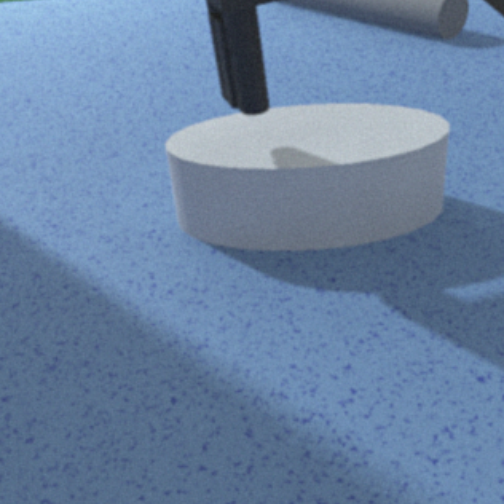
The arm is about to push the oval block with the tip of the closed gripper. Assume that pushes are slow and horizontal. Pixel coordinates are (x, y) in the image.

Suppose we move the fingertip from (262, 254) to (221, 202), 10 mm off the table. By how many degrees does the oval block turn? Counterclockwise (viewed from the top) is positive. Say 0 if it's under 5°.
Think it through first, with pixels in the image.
In the image, it goes mostly up.
The center of mass is at (307, 173). Projected to the push's height, it's at (308, 187).
The push's line passes left of the center of mass.
Pushing up, left of the center of mass, turns it clockwise.
Answer: -29
